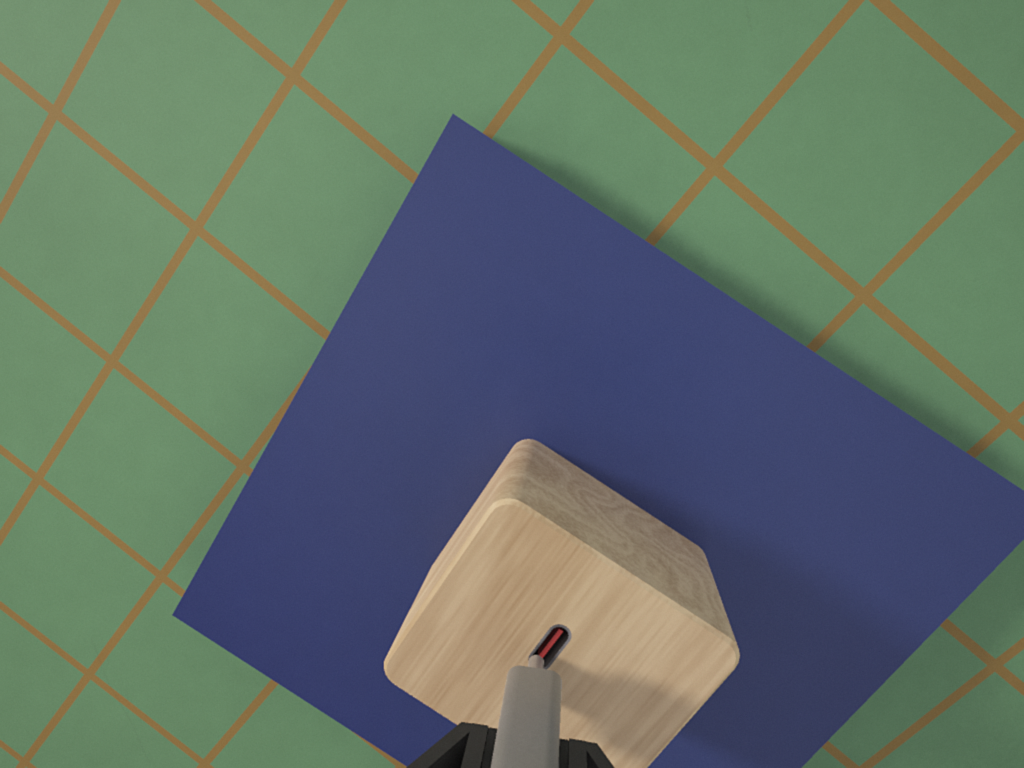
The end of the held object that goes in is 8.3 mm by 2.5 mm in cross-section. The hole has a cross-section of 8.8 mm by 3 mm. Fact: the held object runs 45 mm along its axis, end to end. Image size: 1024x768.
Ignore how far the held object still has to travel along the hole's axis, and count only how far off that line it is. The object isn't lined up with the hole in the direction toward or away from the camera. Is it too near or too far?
Too far

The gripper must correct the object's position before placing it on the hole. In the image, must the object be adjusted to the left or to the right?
To the right

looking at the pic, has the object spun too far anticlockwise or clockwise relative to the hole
anticlockwise
